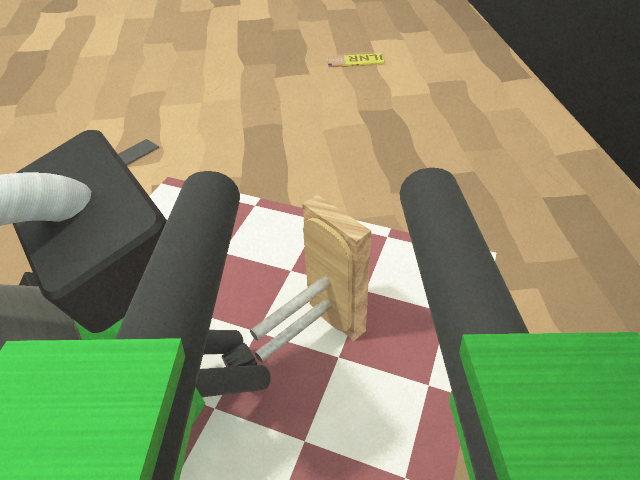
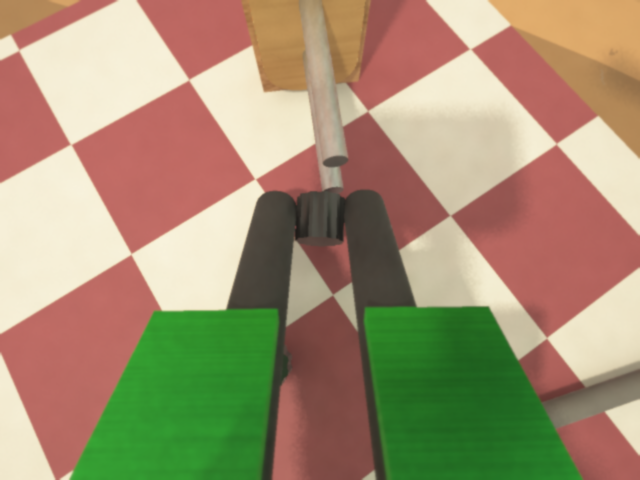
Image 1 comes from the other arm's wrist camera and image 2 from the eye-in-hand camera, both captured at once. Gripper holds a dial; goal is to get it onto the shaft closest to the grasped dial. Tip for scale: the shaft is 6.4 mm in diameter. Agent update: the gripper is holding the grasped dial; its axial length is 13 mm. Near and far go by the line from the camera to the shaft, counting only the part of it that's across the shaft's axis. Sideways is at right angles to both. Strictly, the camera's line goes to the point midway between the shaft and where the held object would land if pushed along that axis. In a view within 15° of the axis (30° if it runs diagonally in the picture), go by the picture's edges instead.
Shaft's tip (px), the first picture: x=258, y=357
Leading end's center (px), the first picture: x=250, y=354
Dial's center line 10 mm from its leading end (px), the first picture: x=233, y=365
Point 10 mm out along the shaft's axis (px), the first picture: x=242, y=369
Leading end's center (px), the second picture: x=320, y=198
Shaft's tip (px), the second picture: x=333, y=191
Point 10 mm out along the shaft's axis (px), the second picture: x=337, y=222
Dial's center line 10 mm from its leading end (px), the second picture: x=319, y=231
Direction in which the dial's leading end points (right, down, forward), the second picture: [0.04, -0.98, 0.20]
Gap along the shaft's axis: 1.9 mm
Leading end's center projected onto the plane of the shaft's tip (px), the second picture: x=320, y=192
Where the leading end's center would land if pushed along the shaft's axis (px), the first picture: x=253, y=352

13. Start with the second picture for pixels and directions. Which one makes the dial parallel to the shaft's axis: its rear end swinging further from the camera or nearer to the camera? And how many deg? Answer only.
1.4° nearer

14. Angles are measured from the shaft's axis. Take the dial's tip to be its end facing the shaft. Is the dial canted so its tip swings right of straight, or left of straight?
Right

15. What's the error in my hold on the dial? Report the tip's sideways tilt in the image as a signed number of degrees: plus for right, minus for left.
10.0°
